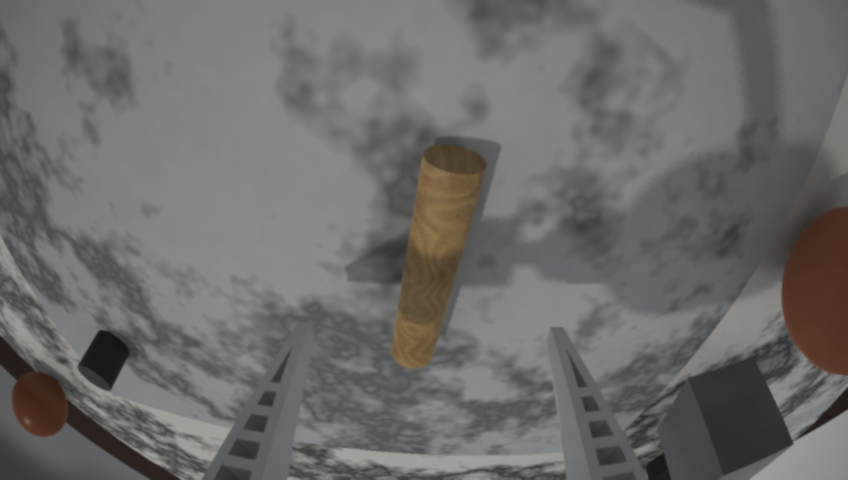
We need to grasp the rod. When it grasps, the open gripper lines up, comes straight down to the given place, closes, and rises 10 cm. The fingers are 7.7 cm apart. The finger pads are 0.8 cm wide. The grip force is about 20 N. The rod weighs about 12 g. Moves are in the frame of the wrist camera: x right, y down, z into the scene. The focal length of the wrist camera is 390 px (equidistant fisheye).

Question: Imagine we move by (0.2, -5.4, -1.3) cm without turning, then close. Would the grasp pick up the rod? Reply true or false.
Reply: true

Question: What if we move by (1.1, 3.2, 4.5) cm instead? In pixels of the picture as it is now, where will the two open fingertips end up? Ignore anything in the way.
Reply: (368, 376) and (537, 377)

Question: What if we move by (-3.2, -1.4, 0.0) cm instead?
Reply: (225, 284) and (452, 292)

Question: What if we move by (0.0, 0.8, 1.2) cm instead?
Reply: (322, 345) and (536, 349)

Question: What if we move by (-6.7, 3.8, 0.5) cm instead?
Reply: (171, 405) and (349, 433)

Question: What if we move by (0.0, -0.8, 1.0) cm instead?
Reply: (319, 302) and (539, 306)

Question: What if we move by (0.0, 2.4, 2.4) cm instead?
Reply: (331, 375) and (526, 378)
